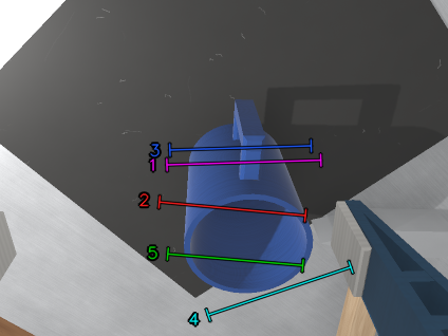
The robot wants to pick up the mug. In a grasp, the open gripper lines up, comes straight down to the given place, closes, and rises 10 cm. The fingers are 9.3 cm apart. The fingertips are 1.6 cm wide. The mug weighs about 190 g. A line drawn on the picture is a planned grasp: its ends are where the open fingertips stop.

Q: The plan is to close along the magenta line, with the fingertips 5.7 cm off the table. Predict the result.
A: It's held firmly, and lifts cleanly.
